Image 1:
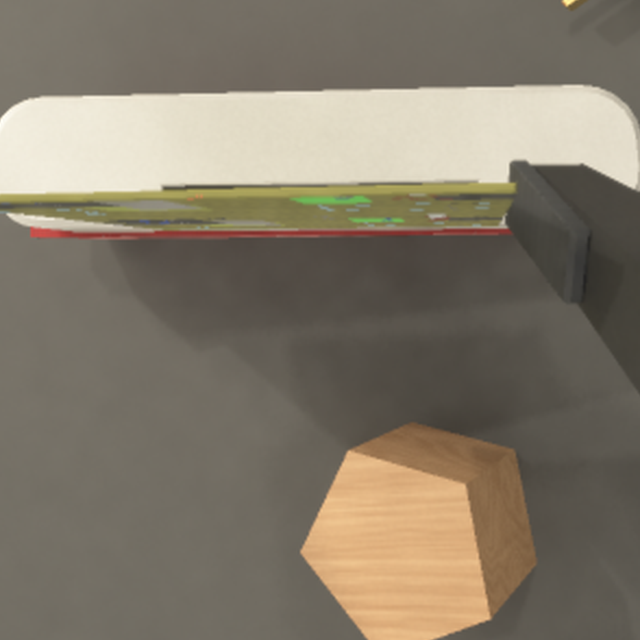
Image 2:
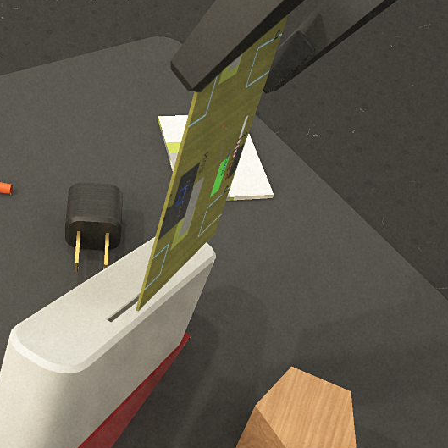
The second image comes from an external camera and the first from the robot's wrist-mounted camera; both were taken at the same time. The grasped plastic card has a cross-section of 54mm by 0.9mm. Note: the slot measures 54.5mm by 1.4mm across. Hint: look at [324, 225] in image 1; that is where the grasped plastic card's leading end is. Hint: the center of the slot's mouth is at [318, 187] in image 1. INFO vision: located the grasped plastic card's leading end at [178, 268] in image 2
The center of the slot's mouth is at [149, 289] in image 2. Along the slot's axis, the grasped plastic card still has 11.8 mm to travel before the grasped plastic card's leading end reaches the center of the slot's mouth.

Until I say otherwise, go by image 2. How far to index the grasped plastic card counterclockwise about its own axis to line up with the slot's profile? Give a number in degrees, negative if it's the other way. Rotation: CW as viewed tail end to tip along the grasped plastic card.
0
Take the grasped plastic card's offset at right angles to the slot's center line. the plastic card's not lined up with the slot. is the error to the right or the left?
to the right
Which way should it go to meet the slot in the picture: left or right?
Left
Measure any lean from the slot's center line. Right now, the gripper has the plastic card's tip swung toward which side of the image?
Right
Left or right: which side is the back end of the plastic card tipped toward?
Left
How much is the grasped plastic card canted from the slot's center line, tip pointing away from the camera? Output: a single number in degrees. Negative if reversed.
10
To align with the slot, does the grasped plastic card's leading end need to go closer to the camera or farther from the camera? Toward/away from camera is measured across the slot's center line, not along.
farther
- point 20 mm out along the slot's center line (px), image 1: [323, 180]
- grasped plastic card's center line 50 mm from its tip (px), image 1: [271, 212]
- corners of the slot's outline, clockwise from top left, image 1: [167, 185], [473, 181], [473, 190], [167, 193]
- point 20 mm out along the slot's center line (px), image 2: [168, 237]
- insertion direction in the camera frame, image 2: [-0.30, 0.82, 0.48]
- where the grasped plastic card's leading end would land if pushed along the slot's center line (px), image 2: [167, 298]
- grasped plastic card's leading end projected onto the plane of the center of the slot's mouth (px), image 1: [320, 227]
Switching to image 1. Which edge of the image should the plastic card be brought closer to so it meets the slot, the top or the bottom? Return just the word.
top
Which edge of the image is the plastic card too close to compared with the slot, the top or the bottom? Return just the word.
bottom
